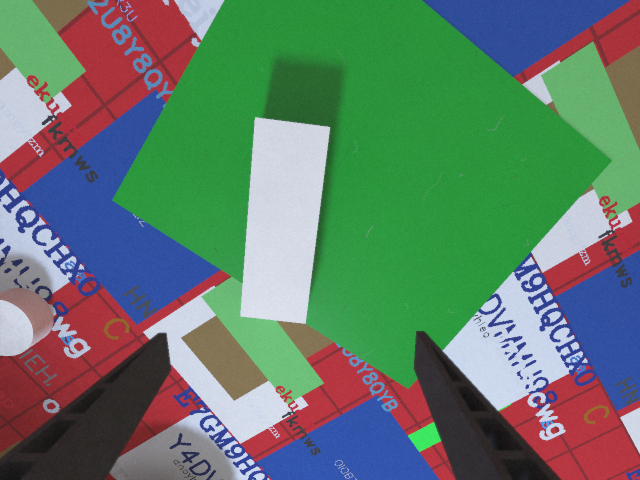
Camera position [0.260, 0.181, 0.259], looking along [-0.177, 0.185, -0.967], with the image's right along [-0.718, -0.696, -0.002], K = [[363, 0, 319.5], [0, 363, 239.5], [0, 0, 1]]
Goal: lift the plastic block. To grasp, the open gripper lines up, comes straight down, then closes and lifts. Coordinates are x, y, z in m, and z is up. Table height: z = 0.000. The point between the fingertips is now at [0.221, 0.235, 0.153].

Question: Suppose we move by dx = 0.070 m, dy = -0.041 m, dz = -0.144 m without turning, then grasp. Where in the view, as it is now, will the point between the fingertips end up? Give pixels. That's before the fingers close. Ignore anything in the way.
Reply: [273, 124]

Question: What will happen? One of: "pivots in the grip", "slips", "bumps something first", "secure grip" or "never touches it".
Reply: secure grip

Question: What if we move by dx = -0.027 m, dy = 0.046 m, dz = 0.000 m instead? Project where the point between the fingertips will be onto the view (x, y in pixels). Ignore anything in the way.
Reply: [260, 477]
